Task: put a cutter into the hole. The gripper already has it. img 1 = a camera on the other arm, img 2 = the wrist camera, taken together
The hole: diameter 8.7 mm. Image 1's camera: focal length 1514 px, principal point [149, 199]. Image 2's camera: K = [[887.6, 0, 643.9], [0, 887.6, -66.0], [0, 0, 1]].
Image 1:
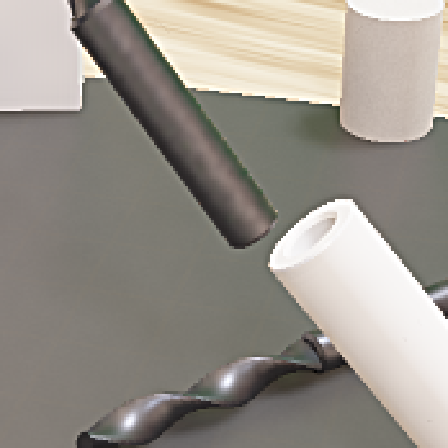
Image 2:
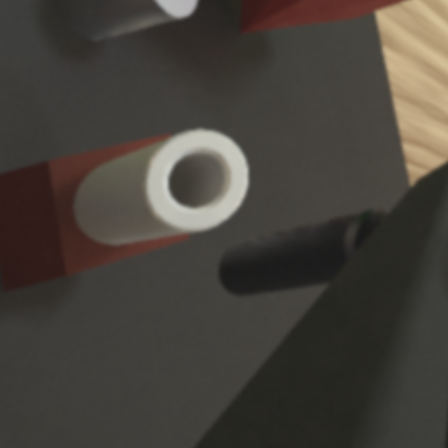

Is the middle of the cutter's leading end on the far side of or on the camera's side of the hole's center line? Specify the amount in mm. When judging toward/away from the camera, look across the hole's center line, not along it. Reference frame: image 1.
Camera's side, 13.2 mm
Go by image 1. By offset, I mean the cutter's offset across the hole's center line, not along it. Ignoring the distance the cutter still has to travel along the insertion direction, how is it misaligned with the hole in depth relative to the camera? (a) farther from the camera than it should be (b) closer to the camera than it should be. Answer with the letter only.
b
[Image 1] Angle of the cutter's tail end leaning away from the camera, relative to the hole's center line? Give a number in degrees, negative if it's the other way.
1
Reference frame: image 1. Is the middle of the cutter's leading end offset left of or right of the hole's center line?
Left
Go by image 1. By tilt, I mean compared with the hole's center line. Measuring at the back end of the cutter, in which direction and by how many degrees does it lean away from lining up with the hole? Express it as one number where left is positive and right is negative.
-3°
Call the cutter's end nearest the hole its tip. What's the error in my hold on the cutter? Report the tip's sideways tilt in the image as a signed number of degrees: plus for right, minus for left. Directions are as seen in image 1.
-3°
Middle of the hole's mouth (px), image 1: [310, 233]
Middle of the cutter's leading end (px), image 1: [256, 233]
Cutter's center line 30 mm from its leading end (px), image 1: [128, 57]
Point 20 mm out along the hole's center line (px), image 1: [226, 131]
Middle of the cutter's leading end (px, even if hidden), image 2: [243, 267]
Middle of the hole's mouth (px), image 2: [198, 179]
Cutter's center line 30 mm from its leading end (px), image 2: [343, 248]
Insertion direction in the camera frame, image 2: [-0.69, 0.28, 0.67]
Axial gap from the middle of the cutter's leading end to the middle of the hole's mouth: 9.6 mm
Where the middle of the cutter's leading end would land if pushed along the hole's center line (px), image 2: [220, 269]
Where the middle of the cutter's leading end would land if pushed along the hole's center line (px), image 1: [298, 284]
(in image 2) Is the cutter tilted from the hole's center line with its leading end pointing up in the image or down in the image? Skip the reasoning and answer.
Down
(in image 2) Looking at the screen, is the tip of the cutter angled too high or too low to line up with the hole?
Too low
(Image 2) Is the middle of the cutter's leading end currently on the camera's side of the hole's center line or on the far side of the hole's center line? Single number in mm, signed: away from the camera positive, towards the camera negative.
2.5
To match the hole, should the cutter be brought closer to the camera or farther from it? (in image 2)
Closer
